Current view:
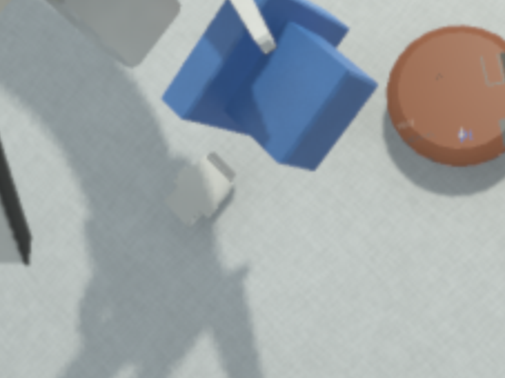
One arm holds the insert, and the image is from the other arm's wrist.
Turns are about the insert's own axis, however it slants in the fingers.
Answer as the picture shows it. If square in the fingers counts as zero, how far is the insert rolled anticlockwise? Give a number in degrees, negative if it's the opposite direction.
19
